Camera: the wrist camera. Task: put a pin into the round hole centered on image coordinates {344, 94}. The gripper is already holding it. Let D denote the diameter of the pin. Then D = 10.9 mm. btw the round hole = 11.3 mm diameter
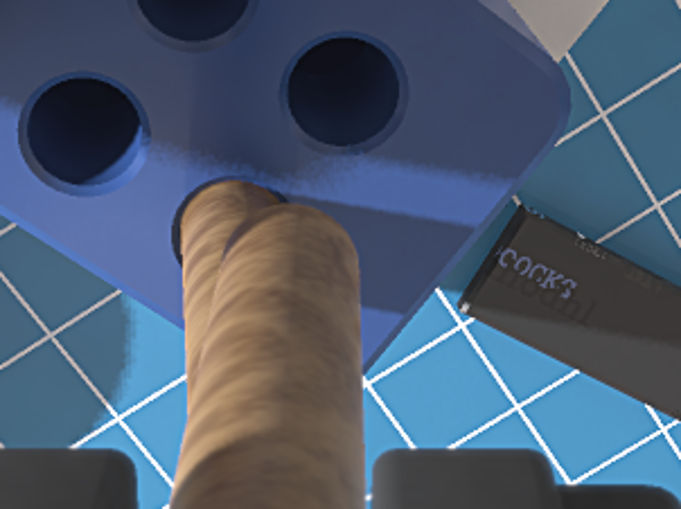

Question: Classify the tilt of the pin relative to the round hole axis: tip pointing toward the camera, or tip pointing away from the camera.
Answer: away
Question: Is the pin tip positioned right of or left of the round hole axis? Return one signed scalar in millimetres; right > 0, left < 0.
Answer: -8
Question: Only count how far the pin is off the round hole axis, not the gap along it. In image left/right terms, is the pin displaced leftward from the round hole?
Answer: Yes
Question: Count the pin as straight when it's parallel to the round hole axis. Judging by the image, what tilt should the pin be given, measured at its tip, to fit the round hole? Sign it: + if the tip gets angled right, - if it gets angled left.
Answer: -4.5°
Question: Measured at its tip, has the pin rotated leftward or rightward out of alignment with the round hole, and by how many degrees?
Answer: Rightward, 4.5°
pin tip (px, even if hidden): (290, 263)
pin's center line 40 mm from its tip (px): (270, 482)
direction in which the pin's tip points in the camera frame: [0.00, -0.34, 0.94]
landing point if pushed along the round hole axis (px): (264, 123)
